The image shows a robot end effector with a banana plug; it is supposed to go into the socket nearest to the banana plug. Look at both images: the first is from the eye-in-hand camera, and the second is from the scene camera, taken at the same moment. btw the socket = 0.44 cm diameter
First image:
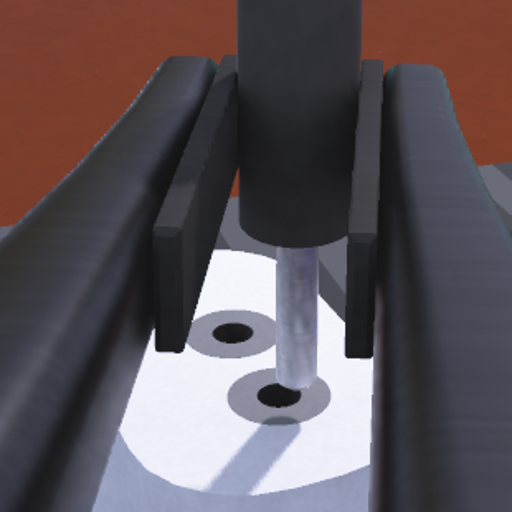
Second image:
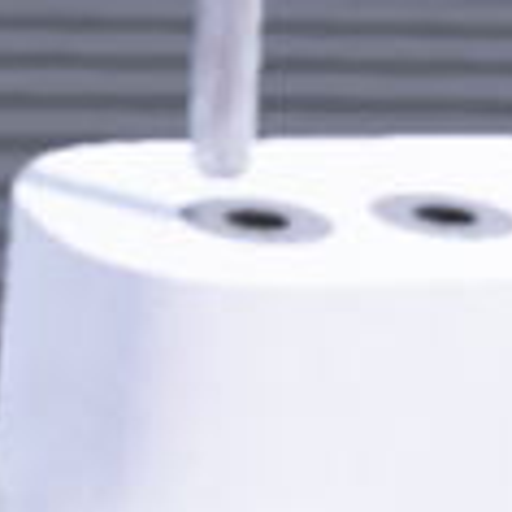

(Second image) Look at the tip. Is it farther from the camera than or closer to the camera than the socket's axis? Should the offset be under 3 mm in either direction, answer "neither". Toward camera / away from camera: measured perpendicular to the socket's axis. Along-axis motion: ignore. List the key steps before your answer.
The second image: tip at (220, 174), socket at (257, 220)
The first image: tip at (296, 381), socket at (279, 395)
Let g be the gap along the axis, d the offset away from the second image's camera, and s the offset to the right in the second image
s ≈ -2.7 mm
In the second image it looks 2.6 mm out along the axis: 0.96 g + 0.3 d = 2.6
In the first image it looks 1.7 mm across the axis (right is positive): -1.0 d + 0.02 s = 1.7
Solving: g = 3.3 mm, d = -1.8 mm
=> neither

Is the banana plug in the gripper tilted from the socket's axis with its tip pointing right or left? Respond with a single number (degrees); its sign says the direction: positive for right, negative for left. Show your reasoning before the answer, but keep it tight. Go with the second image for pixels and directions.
Tip at (220, 174)
10 mm back along its center line: (227, 14)
If it were straight, that would be at (238, 15)
The difference has a component of 10.7 px left
At about 16.05 px/mm, that's 10.7 / 16.05 = 0.7 mm
Its back end leans asin(0.7 / 10) = 4° that way, so its tip points right
=> +4

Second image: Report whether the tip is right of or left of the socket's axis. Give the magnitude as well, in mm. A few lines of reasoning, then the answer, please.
Tip at (220, 174), socket at (257, 220)
Gap along the axis ≈ 3.2 mm
Pushed straight in, it lands at (214, 224)
Its miss has a component of 41.7 px left
Scale that way ≈ 15.56 px/mm
Offset = 41.7 / 15.56 = 2.7 mm
=> 2.7 mm left

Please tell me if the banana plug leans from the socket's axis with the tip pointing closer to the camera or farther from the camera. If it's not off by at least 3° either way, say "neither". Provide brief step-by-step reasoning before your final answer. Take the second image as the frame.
If it were straight, the banana plug would be seen about 73° from end-on
It's seen about 74° from end-on
Its back end leans 74 - 73 = 1° farther from the camera, so its tip points closer to the camera
=> neither
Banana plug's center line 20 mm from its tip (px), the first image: (298, 199)
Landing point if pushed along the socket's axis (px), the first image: (296, 410)
